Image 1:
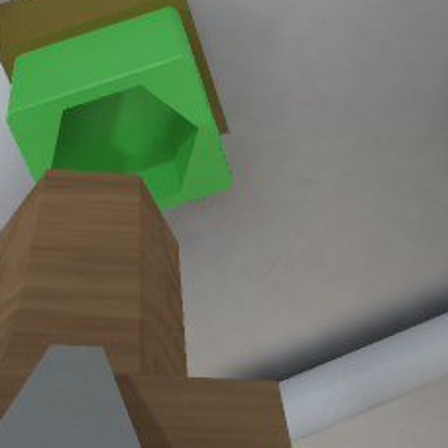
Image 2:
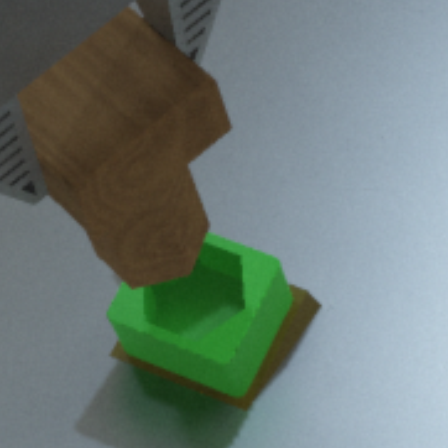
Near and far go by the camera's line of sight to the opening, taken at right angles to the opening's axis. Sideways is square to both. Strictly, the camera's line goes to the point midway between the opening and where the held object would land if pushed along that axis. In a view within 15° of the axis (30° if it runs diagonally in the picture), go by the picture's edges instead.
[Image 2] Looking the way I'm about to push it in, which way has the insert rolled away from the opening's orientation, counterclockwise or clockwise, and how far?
Clockwise, 22°.
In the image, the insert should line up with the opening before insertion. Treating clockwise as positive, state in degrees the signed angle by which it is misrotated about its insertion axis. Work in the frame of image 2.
+22°
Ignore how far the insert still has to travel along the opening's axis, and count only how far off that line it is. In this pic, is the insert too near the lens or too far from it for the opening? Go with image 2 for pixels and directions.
Too far
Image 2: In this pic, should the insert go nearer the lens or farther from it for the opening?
Nearer
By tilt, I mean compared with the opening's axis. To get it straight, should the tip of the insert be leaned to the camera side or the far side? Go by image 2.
Lean it 6° to the far side.
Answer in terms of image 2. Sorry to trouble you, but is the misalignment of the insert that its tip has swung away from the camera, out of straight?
No
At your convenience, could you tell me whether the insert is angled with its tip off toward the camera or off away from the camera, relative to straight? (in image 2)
Toward
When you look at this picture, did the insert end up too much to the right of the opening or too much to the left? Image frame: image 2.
left
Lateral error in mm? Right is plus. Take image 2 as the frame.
-4.6 mm
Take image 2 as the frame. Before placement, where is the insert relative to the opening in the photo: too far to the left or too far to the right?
It's too far to the left.
